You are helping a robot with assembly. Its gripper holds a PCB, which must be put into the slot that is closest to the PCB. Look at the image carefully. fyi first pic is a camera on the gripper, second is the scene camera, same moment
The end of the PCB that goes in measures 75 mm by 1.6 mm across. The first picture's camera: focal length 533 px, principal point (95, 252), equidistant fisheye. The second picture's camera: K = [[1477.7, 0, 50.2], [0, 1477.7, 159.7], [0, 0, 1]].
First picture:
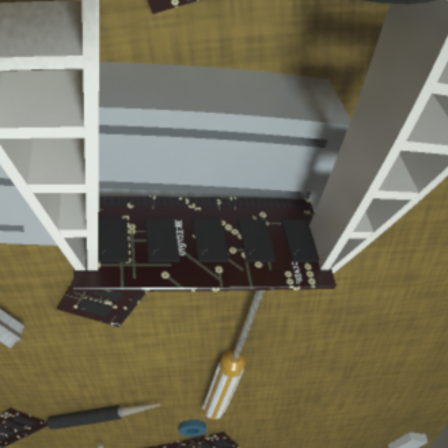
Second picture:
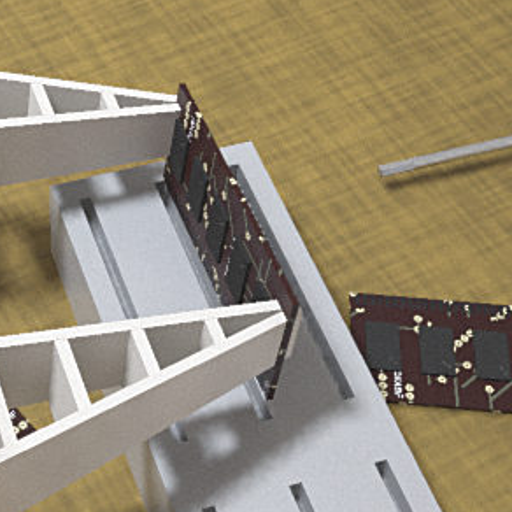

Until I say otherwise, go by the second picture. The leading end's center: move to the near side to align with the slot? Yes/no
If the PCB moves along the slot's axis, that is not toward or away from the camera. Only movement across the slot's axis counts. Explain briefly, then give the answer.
The second picture: leading end at (213, 281), slot at (209, 292)
The first picture: leading end at (197, 198), slot at (193, 188)
Let g be the gap along the axis, d the offset away from the second picture's camera, and s the offset to the right in the second picture
s ≈ 0.7 mm
In the second picture it looks 2.8 mm out along the axis: 0.6 g + 0.8 d = 2.8
In the first picture it looks 0.7 mm across the axis (right is positive): 0.8 d - 0.6 s = 0.7
Solving: g = 2.8 mm, d = 1.4 mm
So: yes
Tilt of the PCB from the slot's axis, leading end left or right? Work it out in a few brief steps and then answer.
Leading end at (213, 281)
30 mm back along its center line: (232, 196)
If it were straight, that would be at (224, 204)
The difference has a component of 7.5 px right
At about 4.3 px/mm, that's 7.5 / 4.3 = 1.7 mm
Its rear end leans asin(1.7 / 30) = 3° that way, so its leading end points left
So: left
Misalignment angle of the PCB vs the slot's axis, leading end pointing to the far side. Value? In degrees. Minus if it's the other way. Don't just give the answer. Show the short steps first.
If it were straight, the PCB would be seen about 37° from end-on
It's seen about 43° from end-on
Its rear end leans 43 - 37 = 6° to the far side, so its leading end points to the near side
So: -6
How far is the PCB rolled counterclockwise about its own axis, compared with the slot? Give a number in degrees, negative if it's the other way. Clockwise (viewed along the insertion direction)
-1
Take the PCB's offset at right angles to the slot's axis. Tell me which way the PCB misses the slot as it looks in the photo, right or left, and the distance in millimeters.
Right, 0.7 millimeters
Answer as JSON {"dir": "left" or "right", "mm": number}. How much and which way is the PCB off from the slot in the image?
{"dir": "right", "mm": 0.7}
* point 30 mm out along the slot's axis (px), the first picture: (200, 261)
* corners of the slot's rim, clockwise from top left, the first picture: (71, 179), (310, 192), (308, 199), (72, 187)
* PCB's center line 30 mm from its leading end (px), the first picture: (209, 278)
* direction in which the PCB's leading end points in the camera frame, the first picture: [0.00, -0.80, 0.60]
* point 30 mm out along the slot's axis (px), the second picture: (219, 216)
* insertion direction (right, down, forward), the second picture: [0.00, 0.66, 0.75]
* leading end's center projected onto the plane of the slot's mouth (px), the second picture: (212, 288)
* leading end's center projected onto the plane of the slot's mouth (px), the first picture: (196, 192)
